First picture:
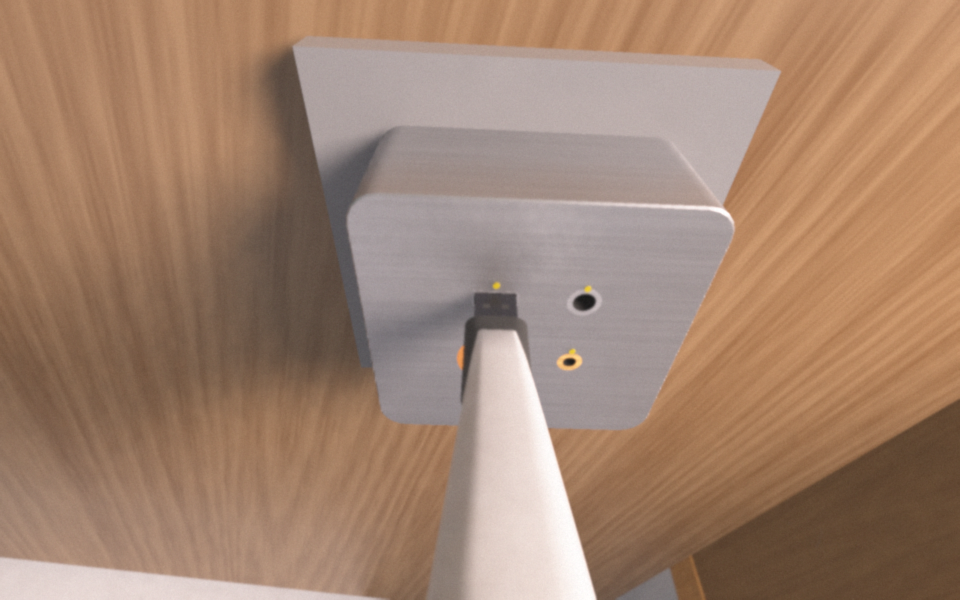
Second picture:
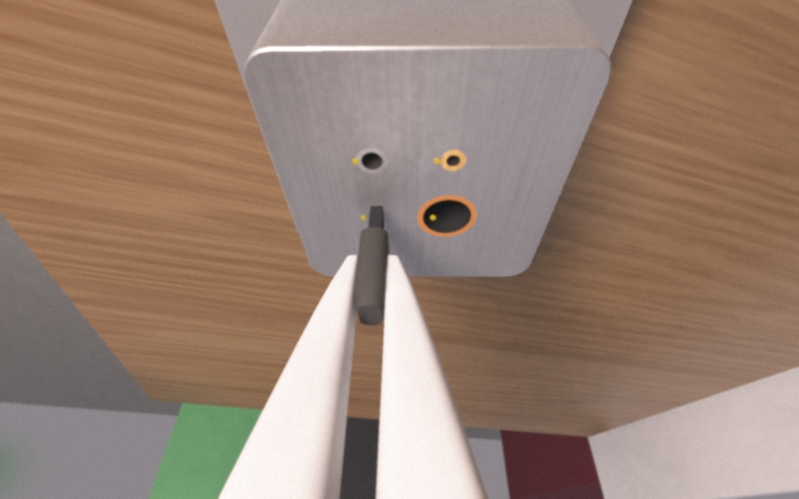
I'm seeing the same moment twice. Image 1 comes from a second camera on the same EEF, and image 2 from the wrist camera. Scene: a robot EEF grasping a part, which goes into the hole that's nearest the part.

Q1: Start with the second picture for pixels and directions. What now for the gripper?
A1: It's lined up and straight, so push it straight in.
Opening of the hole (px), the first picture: (495, 299)
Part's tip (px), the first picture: (495, 299)
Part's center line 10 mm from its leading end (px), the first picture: (495, 322)
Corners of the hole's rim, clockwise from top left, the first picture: (474, 292), (517, 293), (515, 306), (473, 304)
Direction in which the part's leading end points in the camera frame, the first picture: [0.00, -0.66, 0.75]
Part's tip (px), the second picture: (377, 217)
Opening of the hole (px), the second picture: (377, 217)
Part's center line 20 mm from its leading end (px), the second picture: (374, 259)
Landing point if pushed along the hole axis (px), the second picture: (377, 217)
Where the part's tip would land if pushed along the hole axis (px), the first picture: (495, 298)
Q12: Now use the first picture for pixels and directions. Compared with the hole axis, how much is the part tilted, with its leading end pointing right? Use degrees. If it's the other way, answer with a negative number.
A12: 0
